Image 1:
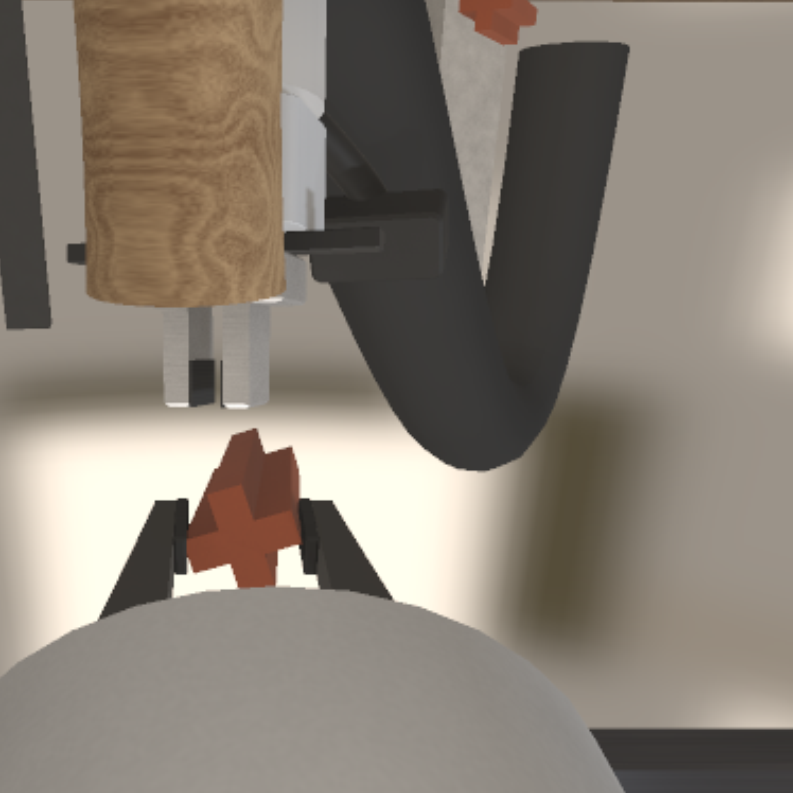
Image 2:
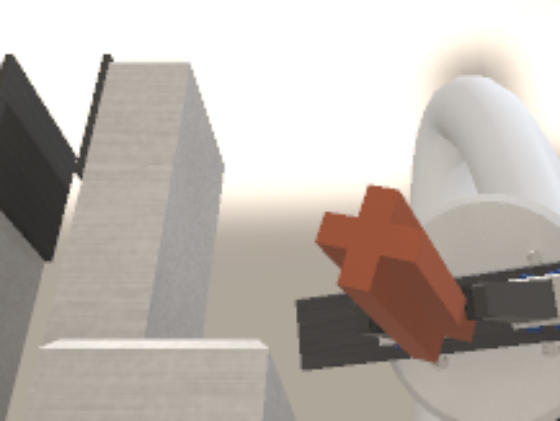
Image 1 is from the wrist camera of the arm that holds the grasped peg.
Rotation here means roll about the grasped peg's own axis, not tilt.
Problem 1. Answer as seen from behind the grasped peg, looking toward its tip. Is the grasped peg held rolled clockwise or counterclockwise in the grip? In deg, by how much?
18 degrees counterclockwise
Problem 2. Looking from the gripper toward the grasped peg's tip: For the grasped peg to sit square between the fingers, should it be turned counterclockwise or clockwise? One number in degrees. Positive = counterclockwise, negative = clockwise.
-18
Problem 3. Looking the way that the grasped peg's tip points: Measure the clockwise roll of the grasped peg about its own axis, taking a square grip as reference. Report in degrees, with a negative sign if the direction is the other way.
-18
